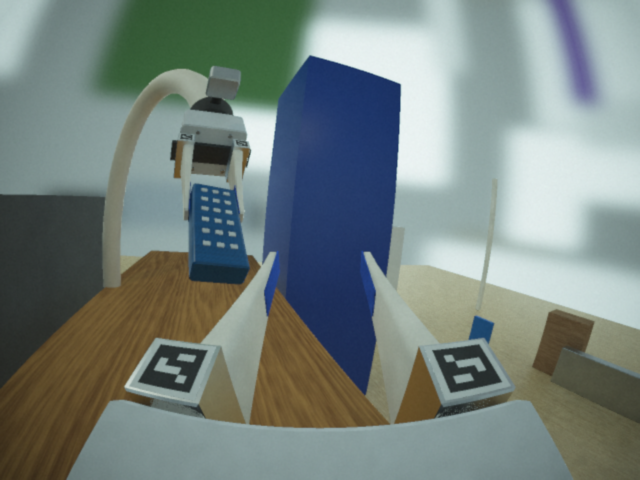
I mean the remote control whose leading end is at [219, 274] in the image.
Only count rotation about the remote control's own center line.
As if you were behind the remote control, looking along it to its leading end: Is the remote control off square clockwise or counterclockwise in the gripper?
Counterclockwise
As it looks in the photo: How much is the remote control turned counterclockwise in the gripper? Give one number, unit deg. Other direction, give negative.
-7
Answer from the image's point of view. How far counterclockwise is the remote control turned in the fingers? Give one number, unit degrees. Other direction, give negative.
-7
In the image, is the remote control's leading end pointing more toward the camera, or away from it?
Toward
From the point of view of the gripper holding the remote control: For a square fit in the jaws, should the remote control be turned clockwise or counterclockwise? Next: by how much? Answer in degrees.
7 degrees clockwise
